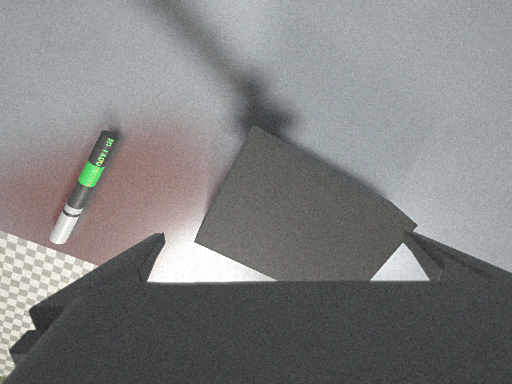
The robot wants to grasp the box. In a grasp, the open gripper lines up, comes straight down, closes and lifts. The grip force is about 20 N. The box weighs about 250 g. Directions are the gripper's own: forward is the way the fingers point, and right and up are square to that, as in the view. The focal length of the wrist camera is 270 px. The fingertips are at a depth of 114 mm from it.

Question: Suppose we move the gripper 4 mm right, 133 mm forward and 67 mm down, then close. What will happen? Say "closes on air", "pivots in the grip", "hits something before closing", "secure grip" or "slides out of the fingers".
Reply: hits something before closing

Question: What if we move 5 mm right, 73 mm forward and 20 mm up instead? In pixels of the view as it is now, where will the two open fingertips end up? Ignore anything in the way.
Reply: (205, 151) and (360, 150)

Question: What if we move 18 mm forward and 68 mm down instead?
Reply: (190, 324) and (365, 323)

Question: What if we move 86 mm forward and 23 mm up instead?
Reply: (200, 143) and (346, 141)

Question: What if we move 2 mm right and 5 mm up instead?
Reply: (167, 228) and (409, 226)

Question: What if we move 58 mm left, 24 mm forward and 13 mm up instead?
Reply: (58, 189) and (262, 188)

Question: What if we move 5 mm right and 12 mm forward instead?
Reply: (183, 224) and (400, 222)

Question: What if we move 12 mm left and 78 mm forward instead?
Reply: (184, 178) and (329, 177)

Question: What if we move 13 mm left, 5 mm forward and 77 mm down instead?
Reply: (163, 355) and (347, 355)
